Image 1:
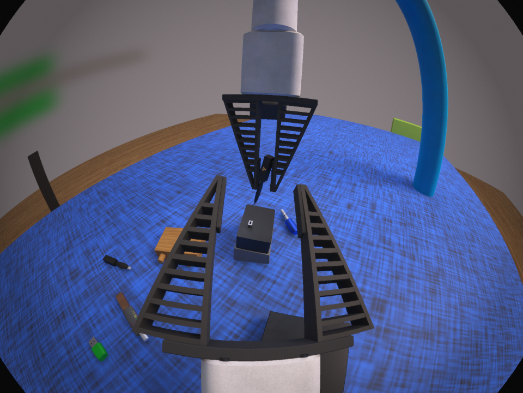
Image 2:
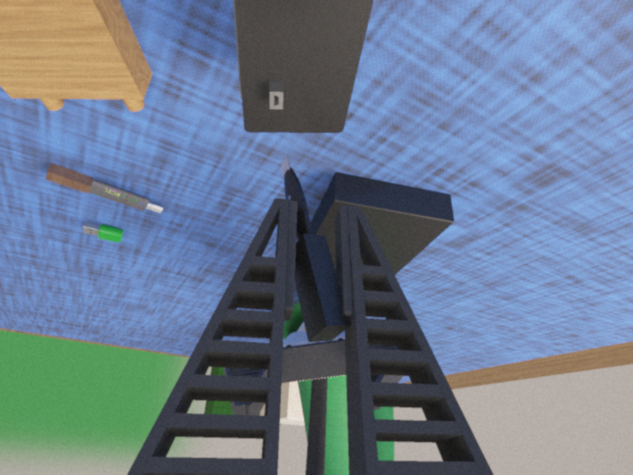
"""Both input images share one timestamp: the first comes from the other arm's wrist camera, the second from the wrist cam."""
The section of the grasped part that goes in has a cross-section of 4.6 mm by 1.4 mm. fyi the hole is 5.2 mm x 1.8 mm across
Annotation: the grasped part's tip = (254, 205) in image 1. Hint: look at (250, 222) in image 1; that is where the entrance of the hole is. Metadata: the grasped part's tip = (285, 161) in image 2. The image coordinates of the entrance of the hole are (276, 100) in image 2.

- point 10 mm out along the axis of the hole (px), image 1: (251, 216)
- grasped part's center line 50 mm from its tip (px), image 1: (266, 166)
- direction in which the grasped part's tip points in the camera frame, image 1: [-0.27, 0.83, 0.49]
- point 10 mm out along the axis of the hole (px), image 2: (277, 121)
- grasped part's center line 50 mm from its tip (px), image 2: (319, 295)
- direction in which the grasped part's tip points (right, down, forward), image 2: [-0.23, -0.82, 0.52]
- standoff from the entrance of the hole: 28 mm
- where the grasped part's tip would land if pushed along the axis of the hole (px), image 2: (281, 101)
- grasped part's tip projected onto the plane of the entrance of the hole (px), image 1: (251, 223)
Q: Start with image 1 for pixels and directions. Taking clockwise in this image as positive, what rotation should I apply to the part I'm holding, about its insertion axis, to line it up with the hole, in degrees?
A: -23°
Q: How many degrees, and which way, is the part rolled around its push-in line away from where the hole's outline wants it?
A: 23° clockwise.
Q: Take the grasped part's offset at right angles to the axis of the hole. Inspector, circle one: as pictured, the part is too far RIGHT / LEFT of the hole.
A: Right
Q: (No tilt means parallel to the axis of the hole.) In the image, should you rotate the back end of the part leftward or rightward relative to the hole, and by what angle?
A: Leftward, 8°
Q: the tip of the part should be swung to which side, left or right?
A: right
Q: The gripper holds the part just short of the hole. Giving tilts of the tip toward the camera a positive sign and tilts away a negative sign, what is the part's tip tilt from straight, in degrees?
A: +5°
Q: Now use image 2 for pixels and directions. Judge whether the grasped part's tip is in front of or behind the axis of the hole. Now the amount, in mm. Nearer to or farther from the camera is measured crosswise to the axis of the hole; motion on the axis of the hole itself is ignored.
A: behind, 1 mm
